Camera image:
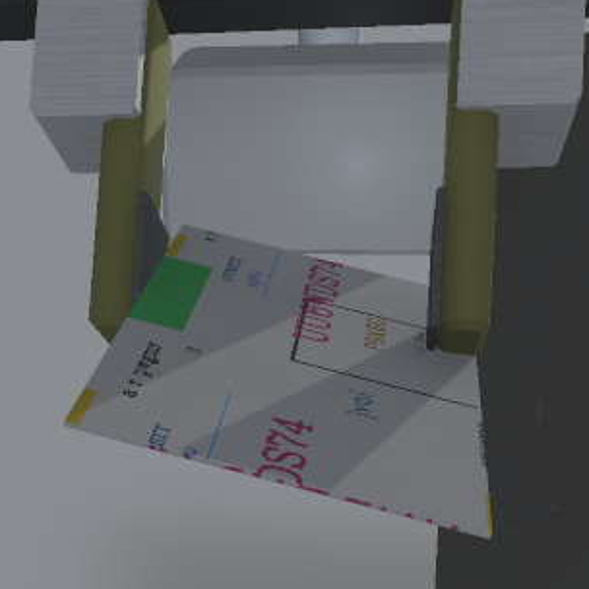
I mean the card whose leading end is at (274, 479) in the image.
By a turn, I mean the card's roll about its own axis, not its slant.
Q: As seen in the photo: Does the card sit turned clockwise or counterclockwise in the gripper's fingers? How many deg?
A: Clockwise, 14 degrees
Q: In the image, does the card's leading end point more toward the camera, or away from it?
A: Toward
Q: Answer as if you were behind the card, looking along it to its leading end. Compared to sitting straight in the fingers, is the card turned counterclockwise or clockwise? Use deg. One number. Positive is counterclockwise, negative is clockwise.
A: 14
